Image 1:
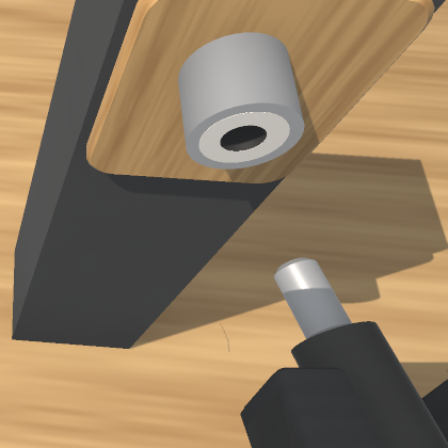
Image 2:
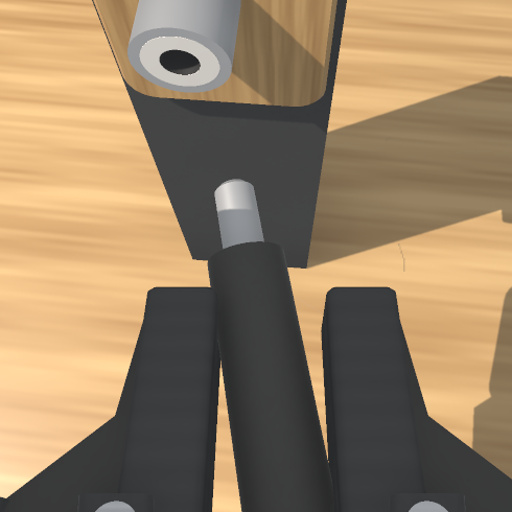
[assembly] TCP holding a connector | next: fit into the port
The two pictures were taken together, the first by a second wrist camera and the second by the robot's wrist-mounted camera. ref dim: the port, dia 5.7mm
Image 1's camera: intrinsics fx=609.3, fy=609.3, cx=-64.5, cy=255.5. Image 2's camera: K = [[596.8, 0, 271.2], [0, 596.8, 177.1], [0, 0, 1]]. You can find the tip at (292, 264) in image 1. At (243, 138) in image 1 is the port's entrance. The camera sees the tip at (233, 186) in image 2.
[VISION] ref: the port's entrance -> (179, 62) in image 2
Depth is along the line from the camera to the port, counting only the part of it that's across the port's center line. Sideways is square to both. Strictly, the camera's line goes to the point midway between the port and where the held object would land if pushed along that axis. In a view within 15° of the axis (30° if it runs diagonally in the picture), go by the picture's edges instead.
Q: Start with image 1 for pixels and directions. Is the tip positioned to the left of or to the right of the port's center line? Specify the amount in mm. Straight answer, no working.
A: right, 3 mm
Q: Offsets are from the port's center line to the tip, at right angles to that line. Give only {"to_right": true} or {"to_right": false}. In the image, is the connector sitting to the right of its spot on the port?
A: {"to_right": true}
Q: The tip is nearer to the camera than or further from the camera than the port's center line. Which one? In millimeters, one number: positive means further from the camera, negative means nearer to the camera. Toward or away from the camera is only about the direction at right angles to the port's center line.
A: 12
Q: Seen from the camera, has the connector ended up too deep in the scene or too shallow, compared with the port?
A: Too deep
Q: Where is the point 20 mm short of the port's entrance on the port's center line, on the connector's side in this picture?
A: (265, 273)
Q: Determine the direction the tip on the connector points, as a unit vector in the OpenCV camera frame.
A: [-0.18, -0.85, 0.50]
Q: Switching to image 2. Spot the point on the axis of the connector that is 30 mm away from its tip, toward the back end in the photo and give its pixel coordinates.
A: (272, 410)
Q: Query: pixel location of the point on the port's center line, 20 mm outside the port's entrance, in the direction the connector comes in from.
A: (155, 194)
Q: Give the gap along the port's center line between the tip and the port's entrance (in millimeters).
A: 14 mm
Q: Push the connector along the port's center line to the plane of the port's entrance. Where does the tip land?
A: (244, 101)
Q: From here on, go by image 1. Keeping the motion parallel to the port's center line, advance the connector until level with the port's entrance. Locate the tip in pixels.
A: (275, 178)
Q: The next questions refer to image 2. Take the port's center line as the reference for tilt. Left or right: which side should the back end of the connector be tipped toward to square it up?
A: Left
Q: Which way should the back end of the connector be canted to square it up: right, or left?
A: It should be canted left.
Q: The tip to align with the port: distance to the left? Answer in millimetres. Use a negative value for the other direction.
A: 10
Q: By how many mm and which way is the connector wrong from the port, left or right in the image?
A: 10 mm right
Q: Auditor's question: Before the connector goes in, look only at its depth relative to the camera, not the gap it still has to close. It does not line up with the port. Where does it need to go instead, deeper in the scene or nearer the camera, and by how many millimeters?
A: Nearer the camera, 7 mm
